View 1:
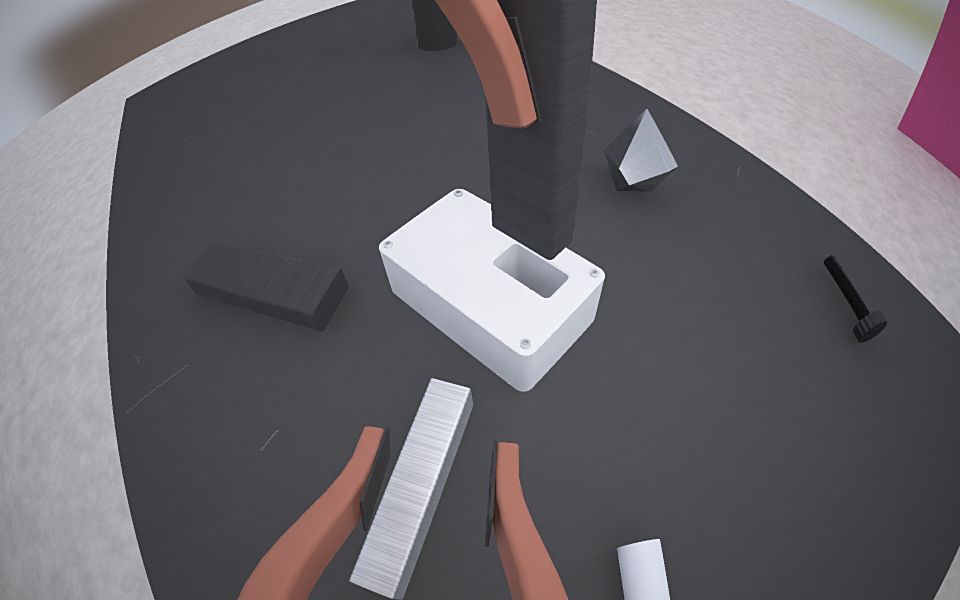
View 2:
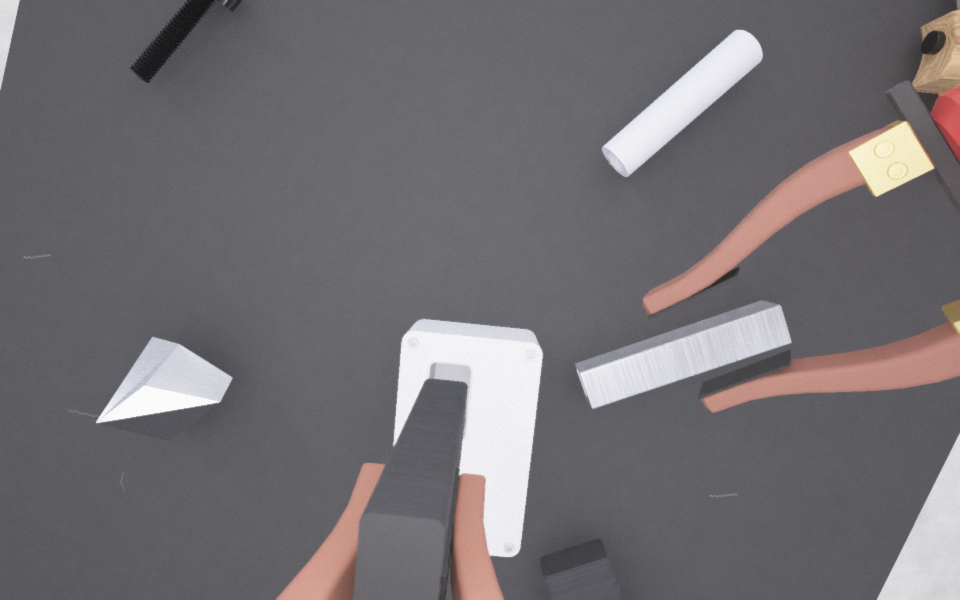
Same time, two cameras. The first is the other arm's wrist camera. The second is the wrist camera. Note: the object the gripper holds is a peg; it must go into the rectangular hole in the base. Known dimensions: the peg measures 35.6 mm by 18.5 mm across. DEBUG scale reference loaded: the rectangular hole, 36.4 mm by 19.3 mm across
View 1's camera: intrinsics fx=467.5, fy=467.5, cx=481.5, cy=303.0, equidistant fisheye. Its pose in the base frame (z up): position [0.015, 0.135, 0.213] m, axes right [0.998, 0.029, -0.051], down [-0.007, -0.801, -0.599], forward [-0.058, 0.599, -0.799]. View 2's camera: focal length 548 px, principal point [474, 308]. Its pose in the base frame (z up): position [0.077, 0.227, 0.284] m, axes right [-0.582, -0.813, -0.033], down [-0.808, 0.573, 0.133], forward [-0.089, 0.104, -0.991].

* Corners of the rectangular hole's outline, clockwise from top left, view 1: [490, 261], [515, 241], [570, 275], [547, 298]
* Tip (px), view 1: [531, 231]
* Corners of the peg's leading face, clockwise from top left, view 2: [424, 377], [468, 382], [460, 463], [417, 458]
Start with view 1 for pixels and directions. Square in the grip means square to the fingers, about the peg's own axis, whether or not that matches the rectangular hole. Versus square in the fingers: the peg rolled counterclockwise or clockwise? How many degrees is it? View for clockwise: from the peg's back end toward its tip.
0 degrees
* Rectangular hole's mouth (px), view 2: [447, 402]
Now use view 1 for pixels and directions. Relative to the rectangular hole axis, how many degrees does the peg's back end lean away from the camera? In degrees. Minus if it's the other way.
0
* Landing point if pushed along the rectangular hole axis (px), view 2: [447, 402]
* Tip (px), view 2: [442, 420]
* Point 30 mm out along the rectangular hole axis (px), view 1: [532, 224]
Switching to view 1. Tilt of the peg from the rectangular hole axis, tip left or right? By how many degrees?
0 degrees
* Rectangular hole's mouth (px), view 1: [530, 268]
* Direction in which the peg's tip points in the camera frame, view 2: [0.03, -0.13, 0.99]
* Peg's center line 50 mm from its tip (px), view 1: [534, 140]
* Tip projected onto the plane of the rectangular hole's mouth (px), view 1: [530, 268]
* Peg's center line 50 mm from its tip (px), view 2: [428, 471]
